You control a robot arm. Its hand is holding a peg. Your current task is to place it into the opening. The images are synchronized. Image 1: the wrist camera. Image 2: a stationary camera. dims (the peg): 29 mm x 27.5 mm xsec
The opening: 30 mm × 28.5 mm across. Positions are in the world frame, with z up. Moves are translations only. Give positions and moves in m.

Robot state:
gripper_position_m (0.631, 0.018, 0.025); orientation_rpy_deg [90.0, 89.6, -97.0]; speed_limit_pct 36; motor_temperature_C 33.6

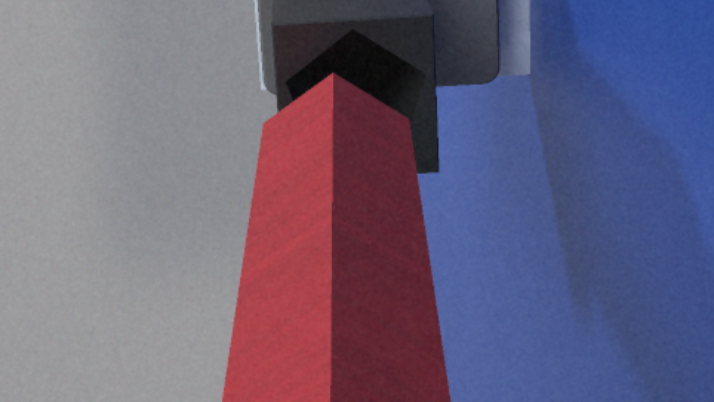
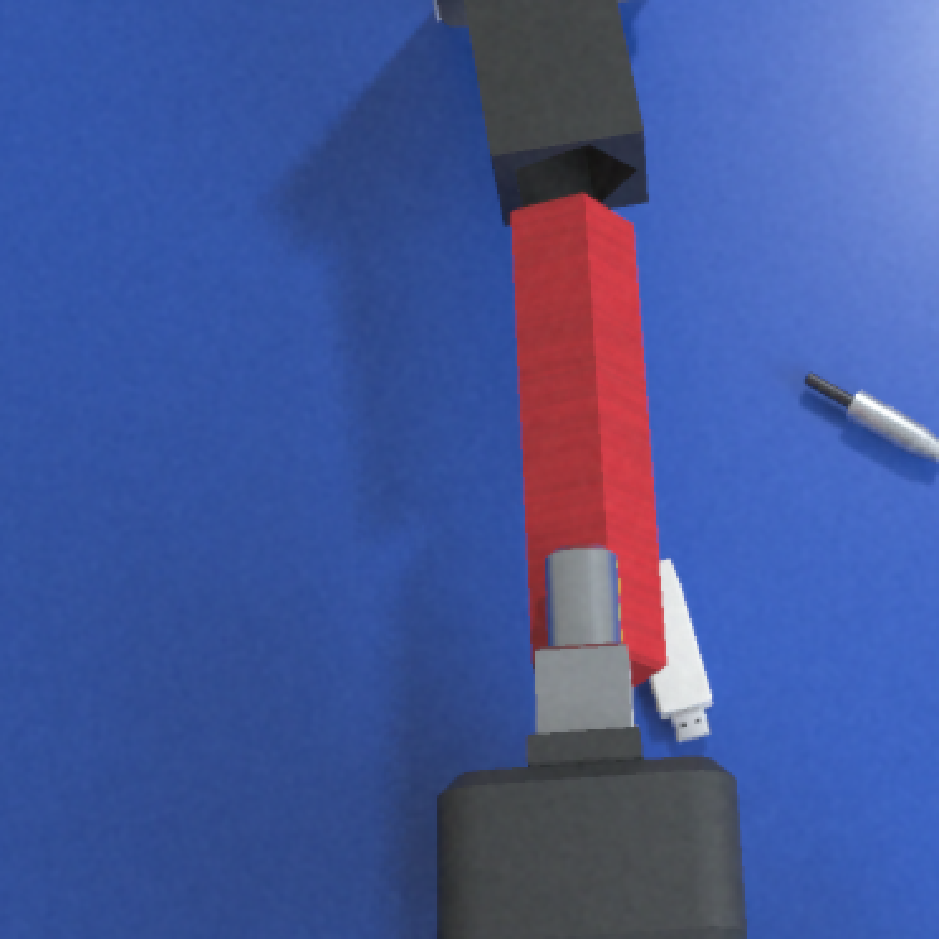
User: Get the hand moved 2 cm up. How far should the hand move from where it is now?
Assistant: (0.000, 0.000, 0.020)
